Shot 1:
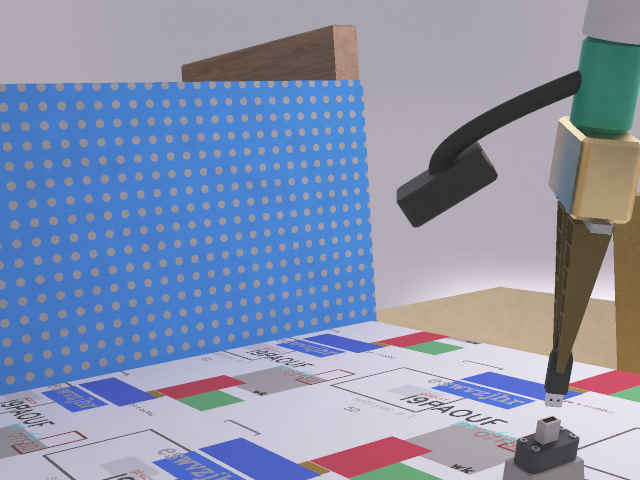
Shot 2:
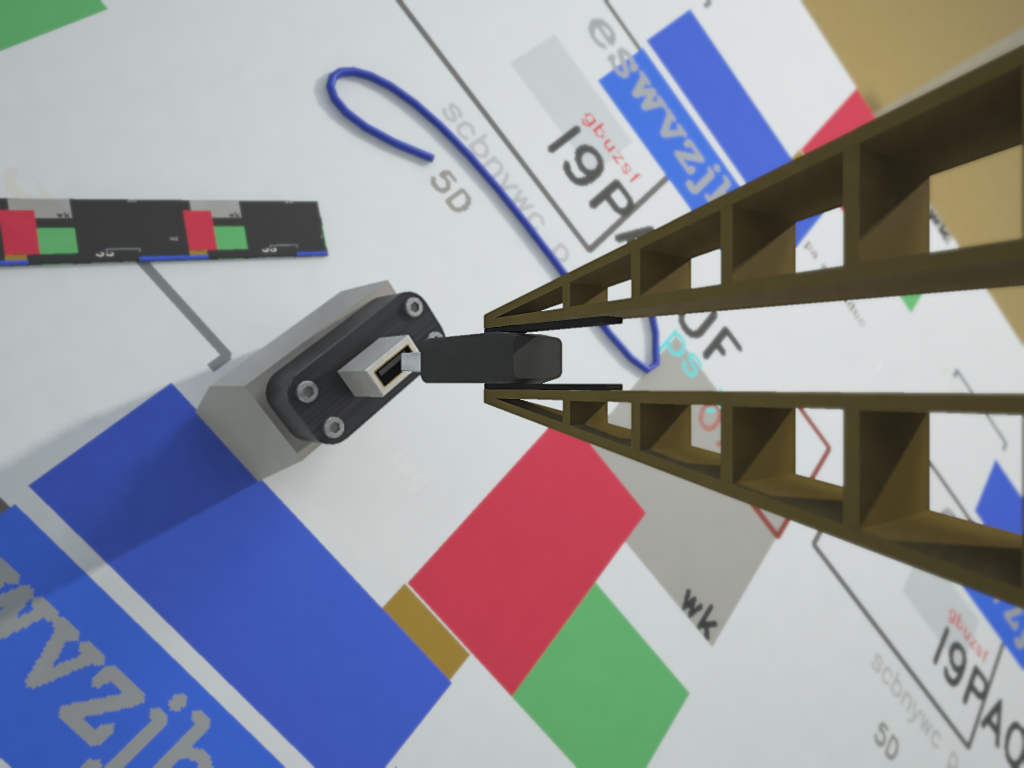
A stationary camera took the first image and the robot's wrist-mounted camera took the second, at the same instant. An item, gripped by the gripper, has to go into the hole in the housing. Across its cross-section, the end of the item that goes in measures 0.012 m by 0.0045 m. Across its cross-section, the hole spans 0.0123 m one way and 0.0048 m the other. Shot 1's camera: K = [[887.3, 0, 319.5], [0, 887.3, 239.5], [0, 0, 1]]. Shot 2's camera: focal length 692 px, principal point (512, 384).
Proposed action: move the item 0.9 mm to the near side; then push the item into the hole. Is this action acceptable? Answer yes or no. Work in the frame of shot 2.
No. Roll the item 37.3 degrees counterclockwise, as seen from its back end. Then make that move, and guide it straight in.
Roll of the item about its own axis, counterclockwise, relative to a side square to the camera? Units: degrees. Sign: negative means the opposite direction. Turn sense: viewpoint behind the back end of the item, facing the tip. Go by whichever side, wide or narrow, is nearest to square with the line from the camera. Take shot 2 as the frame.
-3.4
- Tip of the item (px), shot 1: (552, 405)
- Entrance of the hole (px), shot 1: (549, 419)
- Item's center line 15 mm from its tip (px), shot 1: (556, 387)
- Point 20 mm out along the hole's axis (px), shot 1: (553, 395)
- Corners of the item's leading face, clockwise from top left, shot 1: (544, 403), (560, 405), (561, 407), (545, 406)
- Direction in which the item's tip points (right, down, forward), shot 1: [-0.08, 0.95, 0.31]
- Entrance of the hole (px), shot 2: (396, 365)
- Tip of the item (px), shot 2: (421, 362)
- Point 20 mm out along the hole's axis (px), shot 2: (436, 363)
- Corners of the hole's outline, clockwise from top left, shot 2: (374, 372), (407, 344), (417, 359), (384, 386)
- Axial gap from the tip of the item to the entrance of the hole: 11.7 mm
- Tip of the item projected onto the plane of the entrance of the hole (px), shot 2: (399, 363)
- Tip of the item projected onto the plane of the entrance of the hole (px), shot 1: (550, 419)
